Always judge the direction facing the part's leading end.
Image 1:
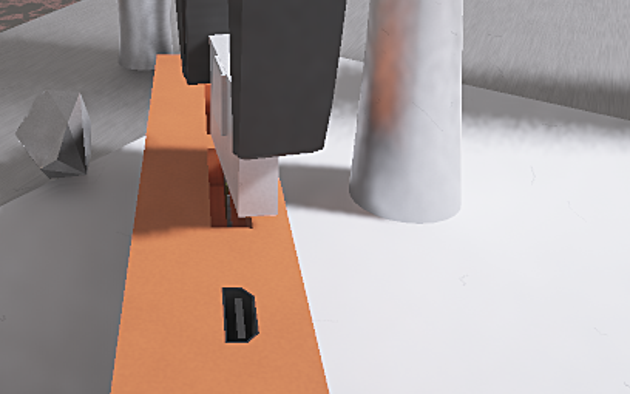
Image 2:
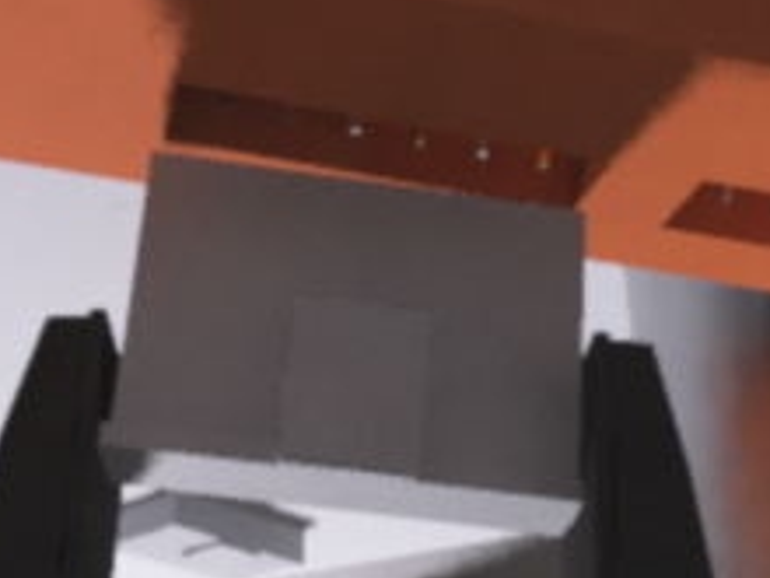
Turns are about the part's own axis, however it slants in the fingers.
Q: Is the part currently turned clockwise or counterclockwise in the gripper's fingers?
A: counterclockwise

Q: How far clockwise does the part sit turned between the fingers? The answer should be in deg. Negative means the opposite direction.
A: -6

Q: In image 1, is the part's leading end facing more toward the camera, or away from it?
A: away
